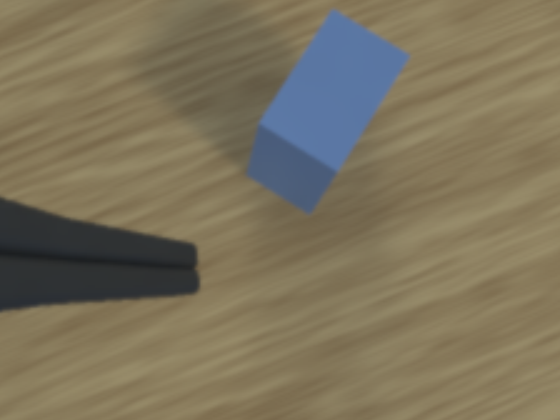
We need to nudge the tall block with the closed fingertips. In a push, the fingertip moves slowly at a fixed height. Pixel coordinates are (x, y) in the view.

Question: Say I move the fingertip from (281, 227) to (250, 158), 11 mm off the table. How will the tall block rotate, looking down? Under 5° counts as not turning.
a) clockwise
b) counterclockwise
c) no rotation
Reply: a
